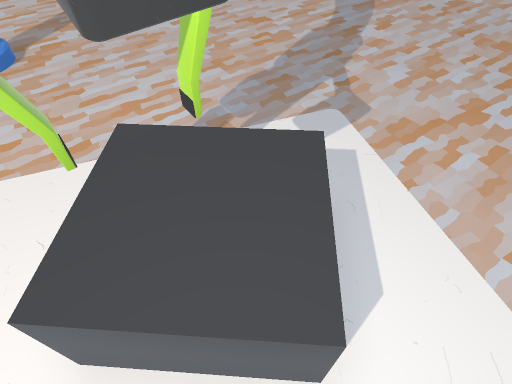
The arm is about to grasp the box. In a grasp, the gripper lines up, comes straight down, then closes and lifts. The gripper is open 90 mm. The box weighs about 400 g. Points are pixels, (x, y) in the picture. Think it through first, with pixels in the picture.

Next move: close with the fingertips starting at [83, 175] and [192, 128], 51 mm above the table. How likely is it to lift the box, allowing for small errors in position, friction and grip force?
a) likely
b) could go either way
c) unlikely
Way in: clear.
The fingers overlap it by 25 mm from their tips.
They meet a corner or a slope.
That's too steep for friction to hold.
Answer: c
